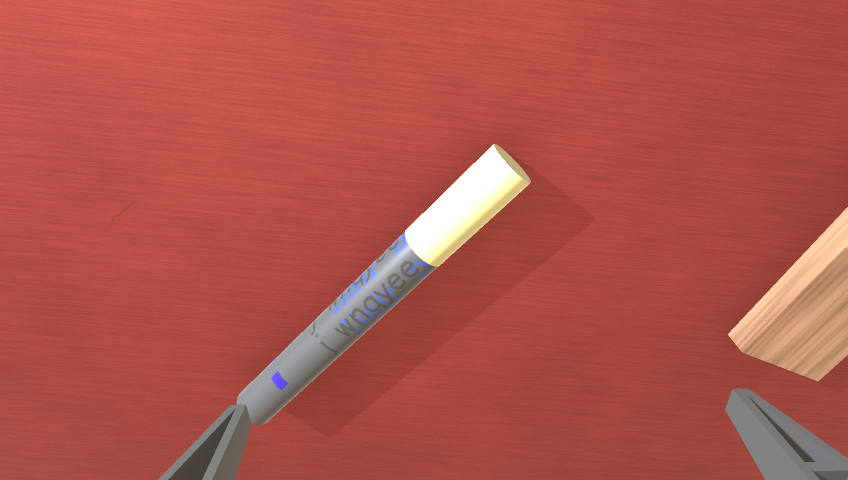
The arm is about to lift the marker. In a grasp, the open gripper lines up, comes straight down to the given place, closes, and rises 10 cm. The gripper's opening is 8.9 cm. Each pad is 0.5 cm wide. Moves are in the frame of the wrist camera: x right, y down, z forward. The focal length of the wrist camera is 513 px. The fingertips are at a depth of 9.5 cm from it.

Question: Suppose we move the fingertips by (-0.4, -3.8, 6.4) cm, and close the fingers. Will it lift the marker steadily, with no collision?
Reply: No.

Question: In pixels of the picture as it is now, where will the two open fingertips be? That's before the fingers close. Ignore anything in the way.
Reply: (305, 223) and (593, 213)

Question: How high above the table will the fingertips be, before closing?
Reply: 1.3 cm

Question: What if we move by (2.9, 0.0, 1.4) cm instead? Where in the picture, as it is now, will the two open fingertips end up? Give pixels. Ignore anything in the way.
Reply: (408, 391) and (825, 378)

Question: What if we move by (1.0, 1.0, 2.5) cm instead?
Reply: (325, 423) and (706, 411)

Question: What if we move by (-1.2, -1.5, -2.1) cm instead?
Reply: (117, 357) and (731, 337)
